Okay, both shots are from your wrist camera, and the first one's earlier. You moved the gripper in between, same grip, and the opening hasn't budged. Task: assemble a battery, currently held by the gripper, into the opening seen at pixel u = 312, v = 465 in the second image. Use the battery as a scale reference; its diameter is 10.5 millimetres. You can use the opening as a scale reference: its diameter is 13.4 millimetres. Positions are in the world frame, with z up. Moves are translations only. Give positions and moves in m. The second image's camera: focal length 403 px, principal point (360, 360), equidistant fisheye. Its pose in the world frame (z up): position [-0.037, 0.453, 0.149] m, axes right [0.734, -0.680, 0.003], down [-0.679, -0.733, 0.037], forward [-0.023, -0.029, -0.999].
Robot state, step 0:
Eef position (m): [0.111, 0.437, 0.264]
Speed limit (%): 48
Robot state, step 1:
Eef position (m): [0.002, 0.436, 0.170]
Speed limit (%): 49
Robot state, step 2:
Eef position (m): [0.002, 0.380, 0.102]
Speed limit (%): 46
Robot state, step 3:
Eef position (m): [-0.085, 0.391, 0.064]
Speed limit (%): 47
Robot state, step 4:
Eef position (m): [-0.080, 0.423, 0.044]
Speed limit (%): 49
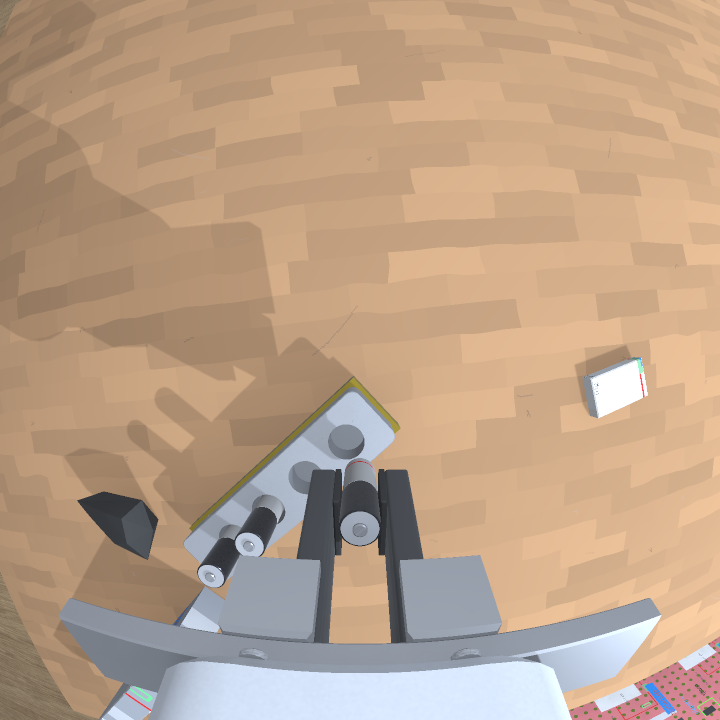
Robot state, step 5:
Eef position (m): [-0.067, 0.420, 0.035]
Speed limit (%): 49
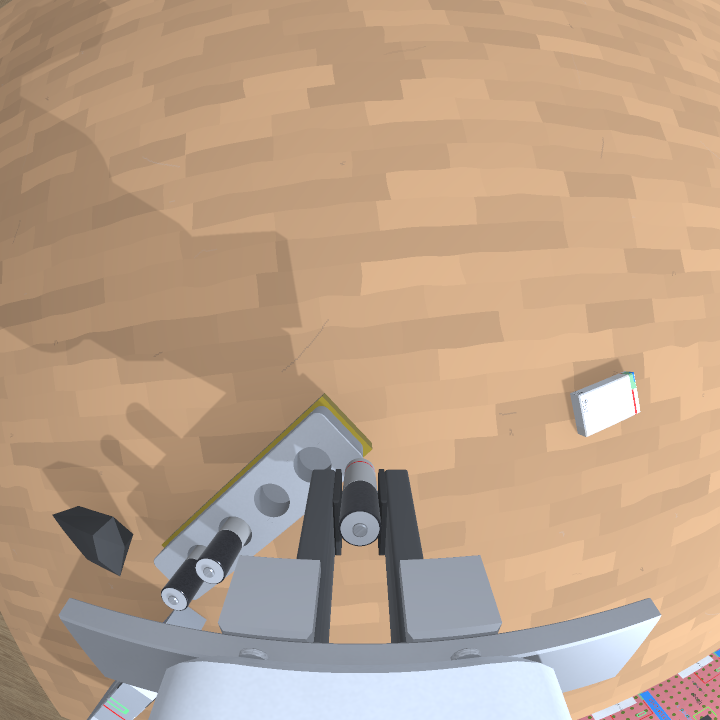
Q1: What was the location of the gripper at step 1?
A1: [0.002, 0.436, 0.170]
